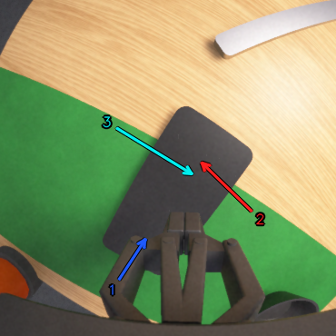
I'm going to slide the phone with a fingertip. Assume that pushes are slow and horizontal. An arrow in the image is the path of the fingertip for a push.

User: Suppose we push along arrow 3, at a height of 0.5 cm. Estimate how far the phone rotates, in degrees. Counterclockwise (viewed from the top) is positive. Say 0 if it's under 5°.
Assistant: -28

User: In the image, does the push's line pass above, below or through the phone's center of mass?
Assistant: Above it

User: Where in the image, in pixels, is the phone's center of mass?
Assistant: [170, 201]

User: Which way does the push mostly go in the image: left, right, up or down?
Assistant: right

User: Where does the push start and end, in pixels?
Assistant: From [117, 128] to [191, 173]
